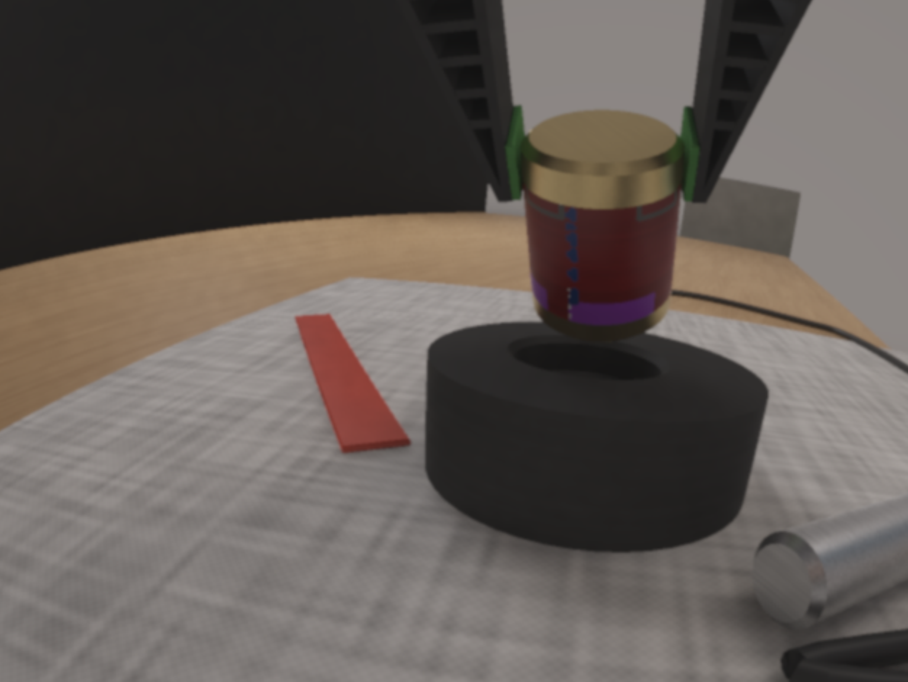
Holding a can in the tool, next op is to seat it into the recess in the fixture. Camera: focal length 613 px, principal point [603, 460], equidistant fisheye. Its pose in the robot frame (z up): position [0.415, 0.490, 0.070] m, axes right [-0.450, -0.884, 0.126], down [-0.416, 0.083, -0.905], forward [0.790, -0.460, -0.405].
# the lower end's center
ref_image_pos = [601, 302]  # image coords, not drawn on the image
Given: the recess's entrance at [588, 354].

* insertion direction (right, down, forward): [-0.13, 0.91, 0.41]
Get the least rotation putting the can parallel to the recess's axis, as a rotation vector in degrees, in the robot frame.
[18, 23, 0]
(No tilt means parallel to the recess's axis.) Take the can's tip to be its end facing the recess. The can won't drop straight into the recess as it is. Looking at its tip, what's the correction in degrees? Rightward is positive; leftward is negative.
-6°
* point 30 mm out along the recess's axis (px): [603, 241]
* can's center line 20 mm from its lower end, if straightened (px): [611, 225]
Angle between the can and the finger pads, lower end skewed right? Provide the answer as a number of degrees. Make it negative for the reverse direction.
0
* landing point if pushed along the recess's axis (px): [594, 355]
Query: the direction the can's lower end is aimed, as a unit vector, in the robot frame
[0.38, -0.31, -0.87]
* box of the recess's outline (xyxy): [514, 336, 662, 377]
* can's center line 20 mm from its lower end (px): [601, 236]
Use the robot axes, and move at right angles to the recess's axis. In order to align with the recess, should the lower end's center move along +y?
yes
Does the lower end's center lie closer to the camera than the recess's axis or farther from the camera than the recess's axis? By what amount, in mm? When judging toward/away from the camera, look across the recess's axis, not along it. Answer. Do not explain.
0.3 mm closer
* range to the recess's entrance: 16.2 cm
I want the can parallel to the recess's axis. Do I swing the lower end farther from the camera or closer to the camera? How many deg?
29 degrees closer
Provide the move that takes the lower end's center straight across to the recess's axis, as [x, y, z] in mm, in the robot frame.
[1.0, 1.2, 0.0]
